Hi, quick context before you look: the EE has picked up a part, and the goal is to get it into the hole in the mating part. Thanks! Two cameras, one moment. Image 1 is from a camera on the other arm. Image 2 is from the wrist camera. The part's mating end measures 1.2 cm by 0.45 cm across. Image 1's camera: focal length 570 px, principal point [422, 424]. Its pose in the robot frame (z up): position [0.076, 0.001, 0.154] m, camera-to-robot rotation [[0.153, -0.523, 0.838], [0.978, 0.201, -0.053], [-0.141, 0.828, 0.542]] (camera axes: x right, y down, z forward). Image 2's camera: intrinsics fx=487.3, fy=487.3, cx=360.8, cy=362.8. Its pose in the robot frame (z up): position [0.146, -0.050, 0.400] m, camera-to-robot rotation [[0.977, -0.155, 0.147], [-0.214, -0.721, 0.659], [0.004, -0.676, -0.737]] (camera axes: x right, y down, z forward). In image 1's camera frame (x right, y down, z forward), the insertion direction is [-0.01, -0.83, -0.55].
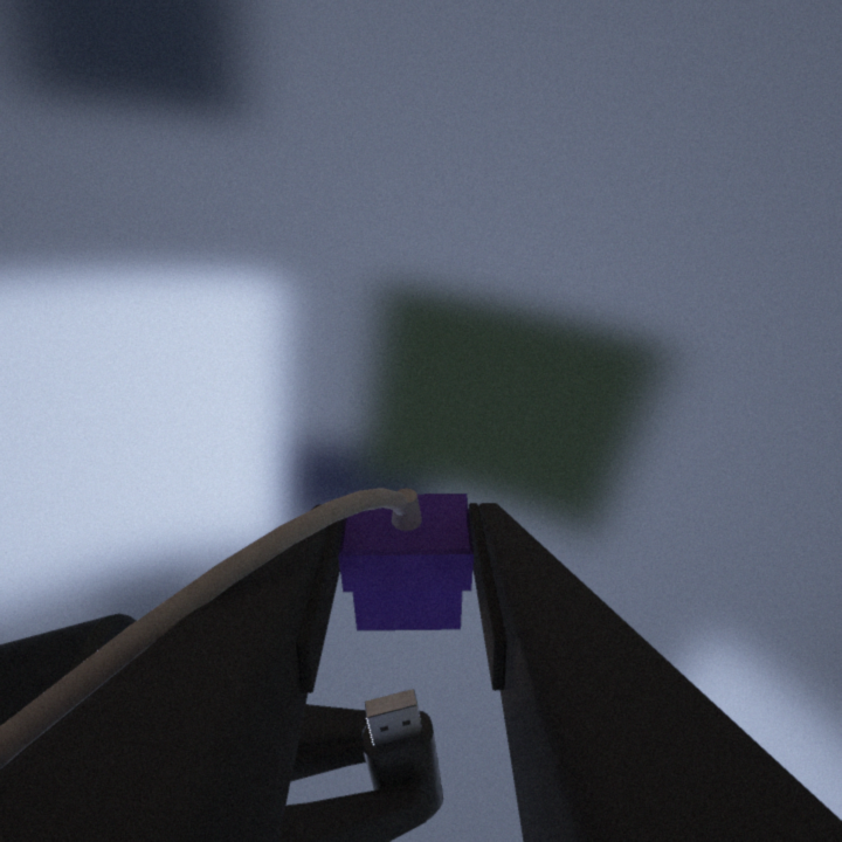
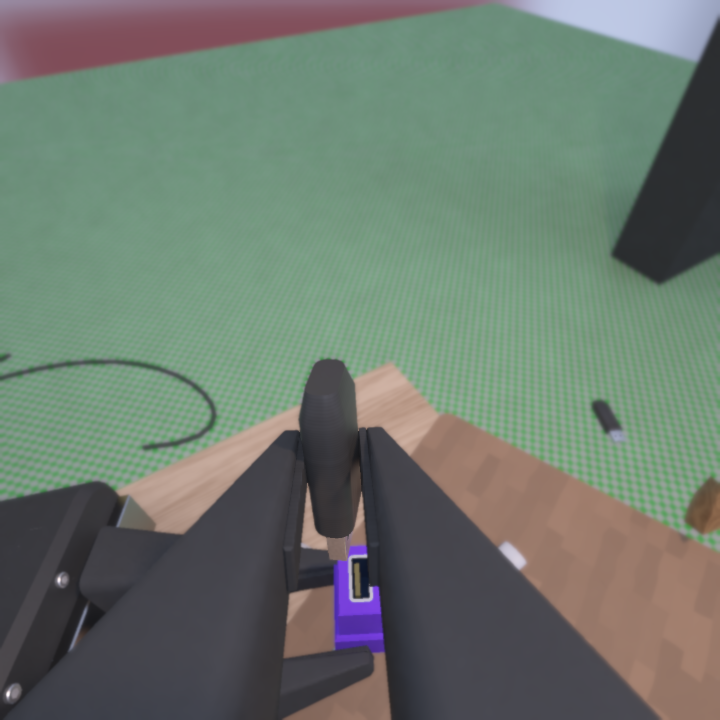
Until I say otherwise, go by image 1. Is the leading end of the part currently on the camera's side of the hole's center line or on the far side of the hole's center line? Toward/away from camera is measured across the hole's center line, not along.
camera's side

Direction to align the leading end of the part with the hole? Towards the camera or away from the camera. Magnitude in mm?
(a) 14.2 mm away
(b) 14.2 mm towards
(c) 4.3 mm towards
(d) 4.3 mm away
d

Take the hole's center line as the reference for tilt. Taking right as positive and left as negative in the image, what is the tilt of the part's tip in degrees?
-5°

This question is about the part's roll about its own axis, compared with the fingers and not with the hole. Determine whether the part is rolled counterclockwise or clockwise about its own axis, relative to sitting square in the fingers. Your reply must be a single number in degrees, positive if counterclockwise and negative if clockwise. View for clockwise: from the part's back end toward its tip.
-12

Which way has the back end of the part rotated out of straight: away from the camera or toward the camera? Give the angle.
Toward the camera, 3°

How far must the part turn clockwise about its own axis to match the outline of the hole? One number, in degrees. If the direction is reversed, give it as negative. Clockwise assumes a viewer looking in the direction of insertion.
-11

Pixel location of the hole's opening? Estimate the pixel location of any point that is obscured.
[409, 604]

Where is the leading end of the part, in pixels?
[390, 702]

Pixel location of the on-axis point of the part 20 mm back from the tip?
[400, 750]

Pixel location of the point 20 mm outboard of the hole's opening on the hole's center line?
[410, 661]

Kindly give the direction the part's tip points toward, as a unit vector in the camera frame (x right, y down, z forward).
[-0.10, -0.85, -0.52]

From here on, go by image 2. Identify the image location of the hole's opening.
[360, 577]

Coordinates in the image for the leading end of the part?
[342, 539]

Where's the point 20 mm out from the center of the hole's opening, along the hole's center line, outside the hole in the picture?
[360, 540]

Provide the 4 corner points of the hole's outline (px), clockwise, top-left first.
[351, 558], [367, 557], [370, 598], [352, 599]

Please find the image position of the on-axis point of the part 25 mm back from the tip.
[335, 468]

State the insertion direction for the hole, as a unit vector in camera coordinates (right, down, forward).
[0.00, 0.78, 0.63]

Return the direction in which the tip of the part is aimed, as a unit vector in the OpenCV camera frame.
[0.04, 0.83, 0.56]

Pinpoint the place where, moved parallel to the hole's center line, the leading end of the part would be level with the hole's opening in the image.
[345, 594]

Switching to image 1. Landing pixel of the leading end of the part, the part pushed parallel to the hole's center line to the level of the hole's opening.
[385, 623]
